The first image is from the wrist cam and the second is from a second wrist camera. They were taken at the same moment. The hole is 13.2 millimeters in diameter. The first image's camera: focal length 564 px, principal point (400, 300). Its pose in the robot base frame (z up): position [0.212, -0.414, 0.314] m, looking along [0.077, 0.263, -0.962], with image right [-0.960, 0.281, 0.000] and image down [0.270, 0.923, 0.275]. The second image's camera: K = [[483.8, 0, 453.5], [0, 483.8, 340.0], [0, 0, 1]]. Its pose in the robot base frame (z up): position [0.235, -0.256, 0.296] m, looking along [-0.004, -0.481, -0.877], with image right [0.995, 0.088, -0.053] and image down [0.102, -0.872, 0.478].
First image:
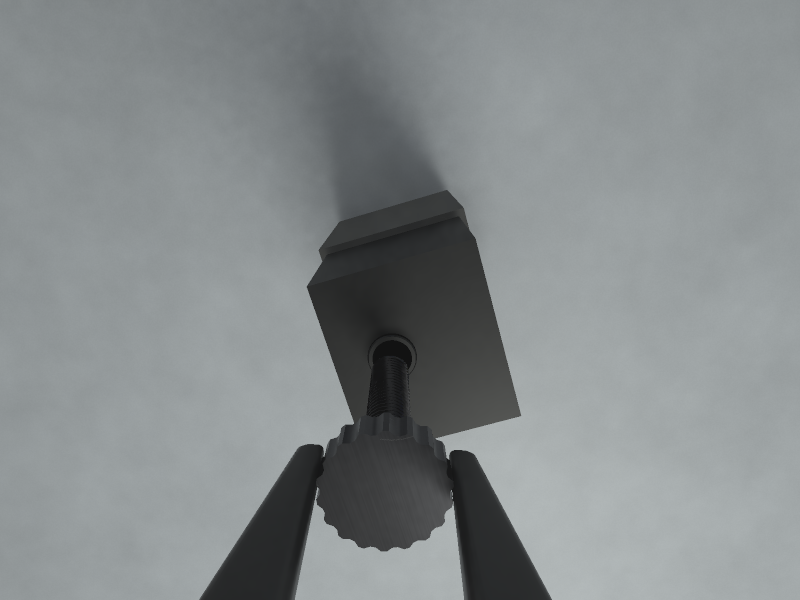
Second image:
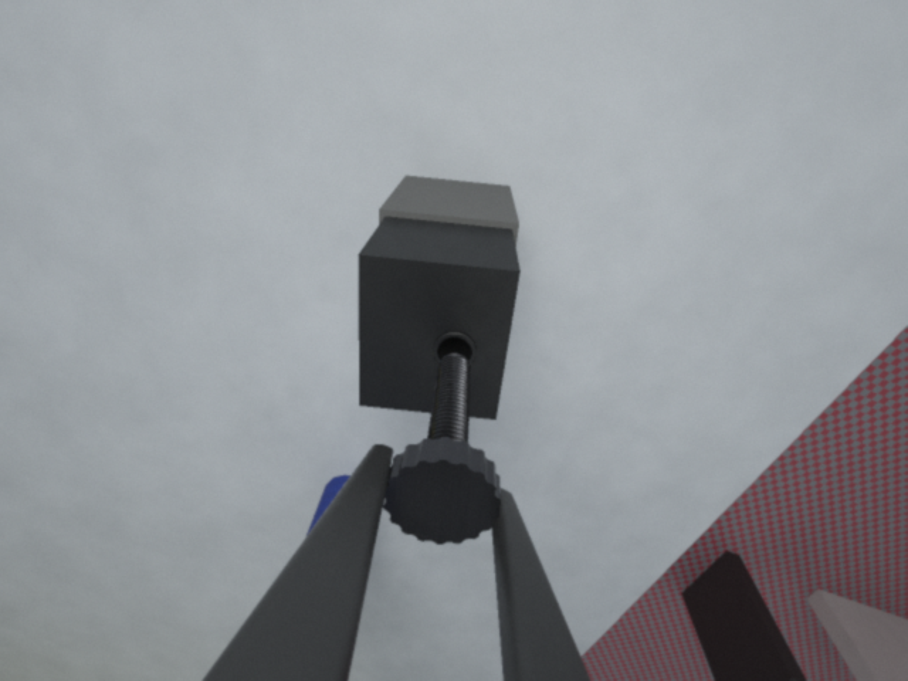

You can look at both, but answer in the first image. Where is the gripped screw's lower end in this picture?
(390, 372)

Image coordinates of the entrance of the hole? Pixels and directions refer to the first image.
(392, 358)

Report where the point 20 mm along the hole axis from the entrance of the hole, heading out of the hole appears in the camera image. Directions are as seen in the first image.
(391, 383)

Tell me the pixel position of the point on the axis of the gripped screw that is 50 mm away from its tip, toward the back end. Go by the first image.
(386, 458)

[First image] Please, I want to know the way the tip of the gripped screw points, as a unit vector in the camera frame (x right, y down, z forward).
[0.00, -0.27, 0.96]

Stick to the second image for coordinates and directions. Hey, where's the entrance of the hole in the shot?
(454, 352)

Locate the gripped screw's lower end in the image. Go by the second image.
(454, 367)

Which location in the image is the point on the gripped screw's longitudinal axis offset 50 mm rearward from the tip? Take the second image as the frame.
(445, 466)

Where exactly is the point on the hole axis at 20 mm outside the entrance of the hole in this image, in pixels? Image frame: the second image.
(451, 381)

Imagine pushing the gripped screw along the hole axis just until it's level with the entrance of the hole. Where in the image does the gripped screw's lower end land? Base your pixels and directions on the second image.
(456, 352)

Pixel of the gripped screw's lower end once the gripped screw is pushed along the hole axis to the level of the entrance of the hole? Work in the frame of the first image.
(390, 359)

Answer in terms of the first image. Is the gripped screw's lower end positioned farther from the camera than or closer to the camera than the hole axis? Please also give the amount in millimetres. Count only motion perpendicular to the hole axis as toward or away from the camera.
Farther, 0.3 mm
